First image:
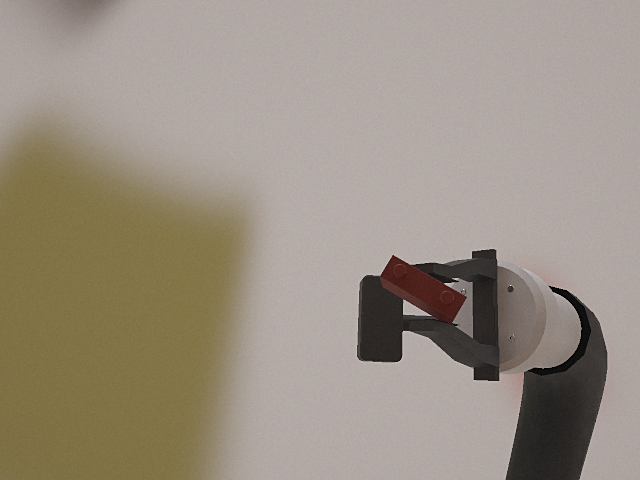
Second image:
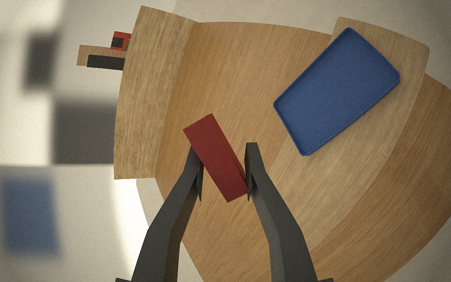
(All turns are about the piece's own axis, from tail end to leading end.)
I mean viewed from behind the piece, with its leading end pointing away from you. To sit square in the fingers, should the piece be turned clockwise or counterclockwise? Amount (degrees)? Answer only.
29 degrees clockwise
